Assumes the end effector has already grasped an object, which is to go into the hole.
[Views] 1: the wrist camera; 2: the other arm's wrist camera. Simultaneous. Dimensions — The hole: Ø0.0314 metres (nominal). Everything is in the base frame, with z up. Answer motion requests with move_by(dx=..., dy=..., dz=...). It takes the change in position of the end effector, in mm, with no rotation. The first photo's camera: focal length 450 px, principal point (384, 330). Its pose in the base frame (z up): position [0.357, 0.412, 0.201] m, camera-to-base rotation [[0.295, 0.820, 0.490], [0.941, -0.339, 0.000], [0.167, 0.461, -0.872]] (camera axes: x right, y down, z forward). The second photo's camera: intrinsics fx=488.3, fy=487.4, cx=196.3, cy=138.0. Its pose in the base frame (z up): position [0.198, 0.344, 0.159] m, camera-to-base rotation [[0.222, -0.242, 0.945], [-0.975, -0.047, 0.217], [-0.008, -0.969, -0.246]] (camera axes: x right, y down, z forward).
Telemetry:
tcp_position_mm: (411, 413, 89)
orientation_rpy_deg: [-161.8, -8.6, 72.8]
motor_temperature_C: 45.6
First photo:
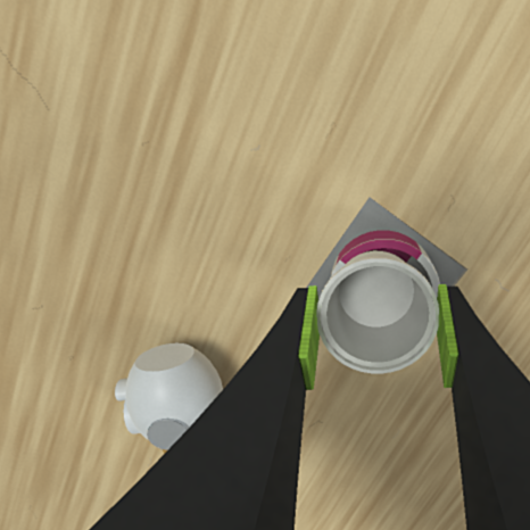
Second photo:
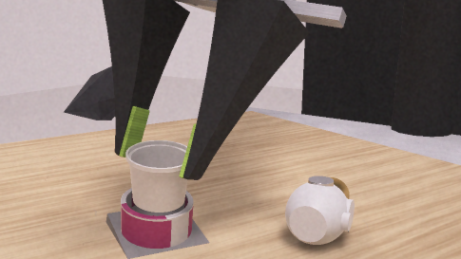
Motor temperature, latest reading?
45.6 C
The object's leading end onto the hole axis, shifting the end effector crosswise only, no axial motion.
move_by(dx=3, dy=2, dz=1)
